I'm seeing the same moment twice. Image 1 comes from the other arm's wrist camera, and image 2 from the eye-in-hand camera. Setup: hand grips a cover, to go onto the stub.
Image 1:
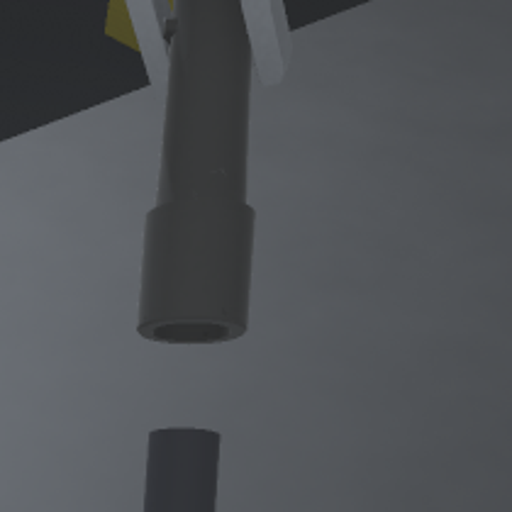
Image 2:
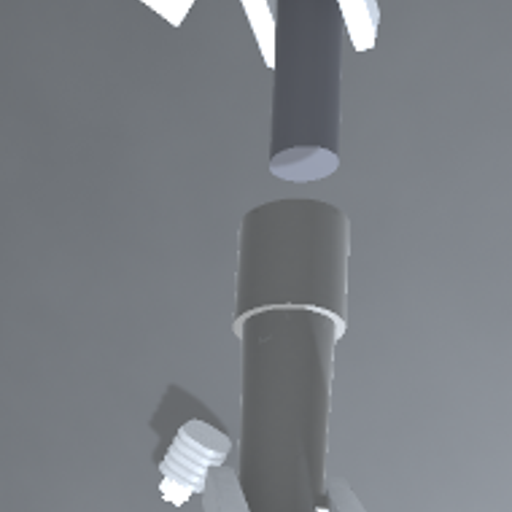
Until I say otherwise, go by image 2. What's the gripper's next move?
Tilt the cover's rear end 2.2° away from the camera, pivoting on its leading end. Shift the cover 0.9 mm right and 5.4 mm away from the camera. Then guide it straight on.
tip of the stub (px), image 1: x=184, y=434
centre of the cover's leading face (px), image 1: x=191, y=332
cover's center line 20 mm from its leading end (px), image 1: x=202, y=166
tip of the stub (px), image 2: x=303, y=164
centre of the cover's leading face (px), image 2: x=293, y=224
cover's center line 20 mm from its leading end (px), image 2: x=286, y=376
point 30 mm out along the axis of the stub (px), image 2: x=294, y=384
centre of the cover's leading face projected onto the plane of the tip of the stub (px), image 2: x=297, y=141
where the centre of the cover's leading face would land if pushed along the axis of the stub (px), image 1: x=184, y=425
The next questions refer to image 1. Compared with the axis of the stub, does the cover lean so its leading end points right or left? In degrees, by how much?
0.1° left
